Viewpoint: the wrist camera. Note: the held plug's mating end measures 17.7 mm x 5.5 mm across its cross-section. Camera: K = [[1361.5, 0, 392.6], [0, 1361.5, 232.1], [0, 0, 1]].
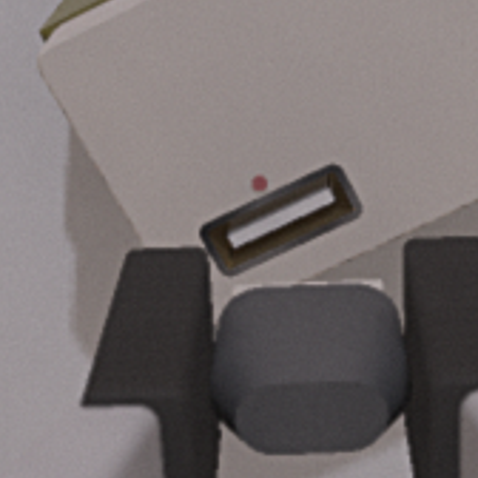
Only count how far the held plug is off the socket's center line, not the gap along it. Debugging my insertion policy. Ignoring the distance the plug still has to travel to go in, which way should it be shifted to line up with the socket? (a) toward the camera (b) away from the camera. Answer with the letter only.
a
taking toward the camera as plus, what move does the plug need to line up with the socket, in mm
+6 mm
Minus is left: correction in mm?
-4 mm
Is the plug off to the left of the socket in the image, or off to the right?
It's off to the right.
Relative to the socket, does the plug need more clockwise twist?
No.
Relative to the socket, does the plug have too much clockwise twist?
Yes.
